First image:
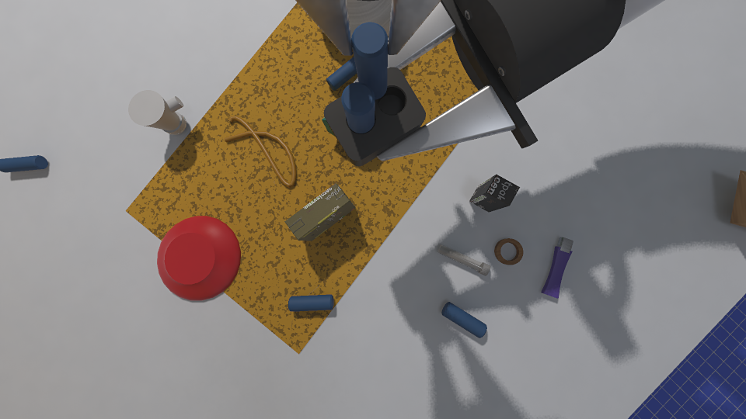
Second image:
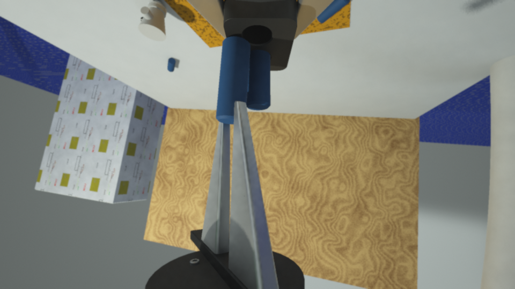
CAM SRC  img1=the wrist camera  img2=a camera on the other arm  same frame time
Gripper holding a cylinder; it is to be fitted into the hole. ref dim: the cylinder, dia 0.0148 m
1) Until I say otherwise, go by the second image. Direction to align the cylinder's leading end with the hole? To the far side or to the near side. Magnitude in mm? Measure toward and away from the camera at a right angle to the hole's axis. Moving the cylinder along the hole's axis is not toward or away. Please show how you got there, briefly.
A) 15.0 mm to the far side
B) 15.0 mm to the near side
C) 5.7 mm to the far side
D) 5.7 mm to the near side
The second image: tip at (236, 43), hole at (257, 36)
The first image: tip at (373, 87), hole at (392, 100)
Let g be the gap along the axis, d the offset away from the second image's camera, and s the offset to the right in the second image
s ≈ -10.6 mm
In the second image it looks 3.4 mm out along the axis: 0.82 g + 0.57 d + 0.03 s = 3.4
In the first image it looks 4.9 mm out along the axis: 0.35 g - 0.57 d - 0.75 s = 4.9
Solving: g = 0.6 mm, d = 5.7 mm
So: D
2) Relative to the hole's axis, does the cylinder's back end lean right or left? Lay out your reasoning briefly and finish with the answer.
Tip at (236, 43)
30 mm back along its center line: (232, 97)
If it were straight, that would be at (236, 97)
The difference has a component of 3.7 px left
At about 1.96 px/mm, that's 3.7 / 1.96 = 1.9 mm
Its back end leans asin(1.9 / 30) = 4° that way, so its tip points right
So: Left
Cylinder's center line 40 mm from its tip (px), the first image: (369, 42)
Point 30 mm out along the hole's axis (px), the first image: (396, 75)
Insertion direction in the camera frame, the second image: [0.00, -0.99, 0.12]
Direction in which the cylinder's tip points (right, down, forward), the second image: [0.06, -0.99, 0.12]
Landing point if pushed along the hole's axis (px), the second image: (236, 42)
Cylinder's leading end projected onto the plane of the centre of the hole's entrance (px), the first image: (373, 87)
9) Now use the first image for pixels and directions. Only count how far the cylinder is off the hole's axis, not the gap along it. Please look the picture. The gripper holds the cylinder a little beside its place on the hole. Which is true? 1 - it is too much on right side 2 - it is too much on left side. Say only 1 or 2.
2
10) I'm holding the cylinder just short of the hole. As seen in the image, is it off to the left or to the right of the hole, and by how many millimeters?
To the left, 10.5 mm
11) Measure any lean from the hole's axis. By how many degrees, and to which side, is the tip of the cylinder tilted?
2° to the right
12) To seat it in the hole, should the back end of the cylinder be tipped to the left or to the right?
right
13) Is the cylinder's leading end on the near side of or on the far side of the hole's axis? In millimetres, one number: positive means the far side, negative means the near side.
5.9
